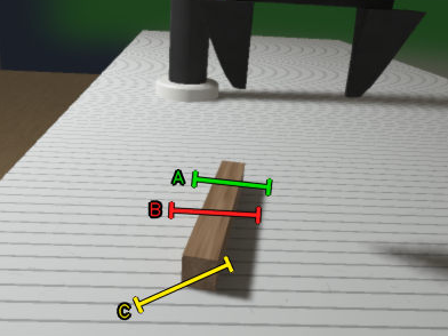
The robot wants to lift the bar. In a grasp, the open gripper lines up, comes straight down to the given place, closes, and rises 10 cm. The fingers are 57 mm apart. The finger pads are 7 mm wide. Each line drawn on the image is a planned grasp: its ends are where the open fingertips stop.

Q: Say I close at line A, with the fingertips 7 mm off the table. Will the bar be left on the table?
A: No
